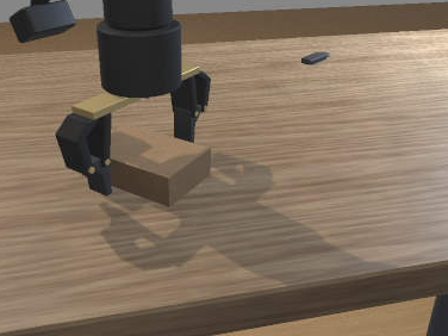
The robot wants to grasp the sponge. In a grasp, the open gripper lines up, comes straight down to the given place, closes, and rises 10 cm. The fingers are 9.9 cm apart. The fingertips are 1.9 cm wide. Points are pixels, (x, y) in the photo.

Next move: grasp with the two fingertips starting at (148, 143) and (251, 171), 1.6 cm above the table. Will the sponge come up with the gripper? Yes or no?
No
